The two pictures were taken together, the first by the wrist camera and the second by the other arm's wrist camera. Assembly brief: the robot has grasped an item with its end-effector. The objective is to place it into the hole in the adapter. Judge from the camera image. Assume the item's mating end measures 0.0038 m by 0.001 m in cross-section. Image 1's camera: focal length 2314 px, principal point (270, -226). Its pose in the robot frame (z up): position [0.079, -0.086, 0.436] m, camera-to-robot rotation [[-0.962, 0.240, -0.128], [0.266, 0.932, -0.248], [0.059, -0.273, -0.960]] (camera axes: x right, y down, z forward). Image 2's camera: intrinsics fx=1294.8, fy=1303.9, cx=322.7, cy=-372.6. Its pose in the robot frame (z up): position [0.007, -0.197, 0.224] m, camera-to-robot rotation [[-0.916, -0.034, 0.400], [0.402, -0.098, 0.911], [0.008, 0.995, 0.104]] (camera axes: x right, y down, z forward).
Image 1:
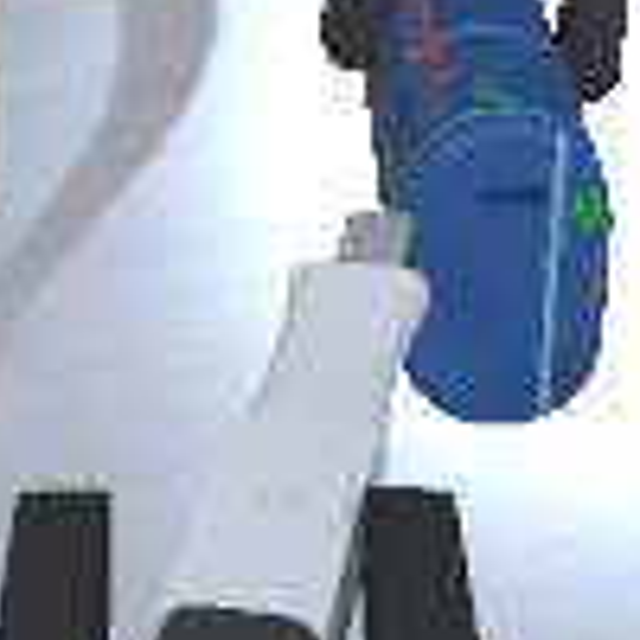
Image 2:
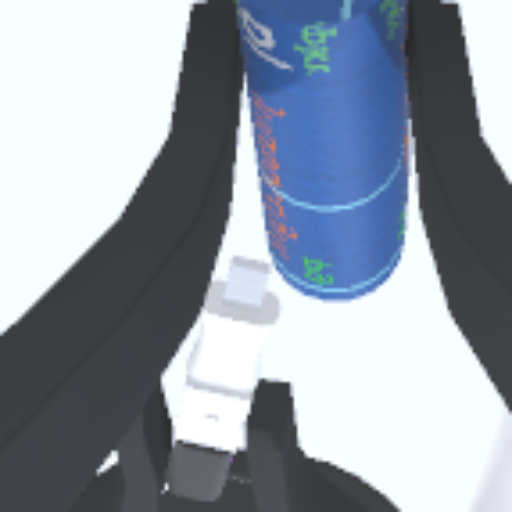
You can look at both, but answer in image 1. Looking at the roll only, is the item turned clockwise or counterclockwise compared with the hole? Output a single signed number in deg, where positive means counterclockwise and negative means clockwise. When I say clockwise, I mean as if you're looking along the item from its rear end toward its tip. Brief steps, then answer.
Across its tip, its midline runs from (350, 215) to (413, 221)
Matched to the hole, that would run from (350, 214) to (413, 222)
So it's rolled about 2° counterclockwise
So: 2
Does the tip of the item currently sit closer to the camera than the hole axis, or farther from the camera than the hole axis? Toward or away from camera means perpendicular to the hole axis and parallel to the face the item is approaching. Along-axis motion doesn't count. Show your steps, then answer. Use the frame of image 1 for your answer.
Image 1: tip at (381, 218), hole at (513, 196)
Image 2: tip at (251, 264), hole at (335, 254)
Let g be the gap along the axis, d the offset away from image 1's camera, and s the offset to the right in image 1
s ≈ -8.0 mm
In image 1 it looks -0.7 mm out along the axis: 0.44 g + 0.9 d + 0.06 s = -0.7
In image 2 it looks 0.2 mm out along the axis: 0.46 g - 0.81 d + 0.36 s = 0.2
Solving: g = 3.4 mm, d = -1.9 mm
So: Closer
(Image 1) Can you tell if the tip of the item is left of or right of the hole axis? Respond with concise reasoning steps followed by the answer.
Tip at (381, 218), hole at (513, 196)
Gap along the axis ≈ 3.3 mm
Pushed straight in, it lands at (378, 194)
Its miss has a component of 132.1 px left
Scale that way ≈ 16.47 px/mm
Offset = 132.1 / 16.47 = 8.0 mm
So: Left
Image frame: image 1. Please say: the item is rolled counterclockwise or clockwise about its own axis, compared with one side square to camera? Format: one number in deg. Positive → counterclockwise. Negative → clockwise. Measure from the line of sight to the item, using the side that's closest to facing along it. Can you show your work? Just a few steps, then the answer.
Across its tip, its midline runs from (350, 215) to (413, 221)
Square to the camera, that would run from (351, 208) to (412, 228)
So it's rolled about 15° counterclockwise
So: 15
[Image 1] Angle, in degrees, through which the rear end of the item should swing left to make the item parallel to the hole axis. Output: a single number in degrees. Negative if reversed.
-12
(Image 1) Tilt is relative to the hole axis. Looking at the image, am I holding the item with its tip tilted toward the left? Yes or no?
No
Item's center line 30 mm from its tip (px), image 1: (289, 513)
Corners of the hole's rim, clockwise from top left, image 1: (479, 184), (549, 186), (548, 208), (477, 207)
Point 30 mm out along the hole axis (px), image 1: (585, 466)
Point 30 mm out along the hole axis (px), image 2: (346, 400)
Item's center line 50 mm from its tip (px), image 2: (202, 449)
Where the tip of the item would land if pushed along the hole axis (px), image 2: (248, 246)
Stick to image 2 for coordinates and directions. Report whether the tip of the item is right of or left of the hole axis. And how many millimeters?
Left, 8.0 mm
